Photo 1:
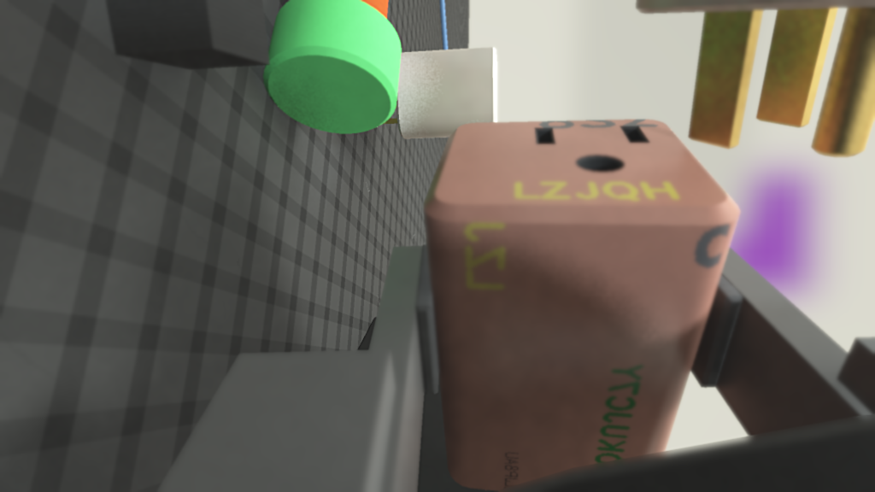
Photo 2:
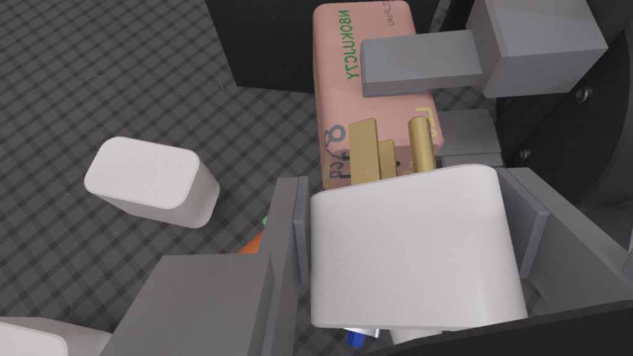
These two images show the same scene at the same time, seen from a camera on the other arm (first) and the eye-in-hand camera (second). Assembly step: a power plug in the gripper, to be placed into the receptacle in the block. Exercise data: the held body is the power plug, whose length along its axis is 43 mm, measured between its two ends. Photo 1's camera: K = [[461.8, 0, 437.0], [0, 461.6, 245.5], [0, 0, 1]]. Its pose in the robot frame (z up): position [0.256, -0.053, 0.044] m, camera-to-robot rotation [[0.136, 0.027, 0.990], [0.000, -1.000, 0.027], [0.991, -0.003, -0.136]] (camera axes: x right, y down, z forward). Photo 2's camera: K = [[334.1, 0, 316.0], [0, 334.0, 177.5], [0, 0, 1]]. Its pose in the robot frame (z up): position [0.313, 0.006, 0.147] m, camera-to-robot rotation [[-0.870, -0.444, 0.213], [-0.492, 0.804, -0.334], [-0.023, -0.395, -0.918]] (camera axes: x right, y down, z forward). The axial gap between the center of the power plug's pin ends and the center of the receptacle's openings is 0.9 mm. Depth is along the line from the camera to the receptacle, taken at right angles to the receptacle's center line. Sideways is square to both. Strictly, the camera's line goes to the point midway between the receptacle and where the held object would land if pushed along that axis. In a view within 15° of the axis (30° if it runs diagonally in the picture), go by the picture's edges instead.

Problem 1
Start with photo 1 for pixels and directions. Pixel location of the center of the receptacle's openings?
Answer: (593, 147)

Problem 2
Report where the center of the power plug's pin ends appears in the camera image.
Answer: (785, 141)

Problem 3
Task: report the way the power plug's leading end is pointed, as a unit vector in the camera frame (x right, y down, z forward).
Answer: [0.13, 0.87, 0.47]

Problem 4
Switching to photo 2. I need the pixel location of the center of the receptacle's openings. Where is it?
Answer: (370, 166)

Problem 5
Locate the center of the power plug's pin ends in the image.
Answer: (392, 127)

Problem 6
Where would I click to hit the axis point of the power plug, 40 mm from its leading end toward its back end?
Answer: (413, 310)

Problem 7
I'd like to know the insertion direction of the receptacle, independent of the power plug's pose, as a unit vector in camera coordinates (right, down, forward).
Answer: [-0.07, -0.91, 0.40]

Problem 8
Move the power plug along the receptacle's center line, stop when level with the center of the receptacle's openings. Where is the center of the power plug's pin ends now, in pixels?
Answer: (392, 123)

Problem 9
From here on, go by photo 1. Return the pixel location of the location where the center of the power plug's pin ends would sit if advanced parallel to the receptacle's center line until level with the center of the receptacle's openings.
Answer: (782, 148)

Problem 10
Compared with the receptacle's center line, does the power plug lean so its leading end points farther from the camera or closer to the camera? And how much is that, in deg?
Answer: Closer, 1 degree

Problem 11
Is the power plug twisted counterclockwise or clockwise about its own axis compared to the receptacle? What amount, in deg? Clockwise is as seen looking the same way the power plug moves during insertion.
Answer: Counterclockwise, 31 degrees

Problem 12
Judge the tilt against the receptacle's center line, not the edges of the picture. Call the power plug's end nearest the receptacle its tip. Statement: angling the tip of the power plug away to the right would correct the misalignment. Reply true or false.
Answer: false
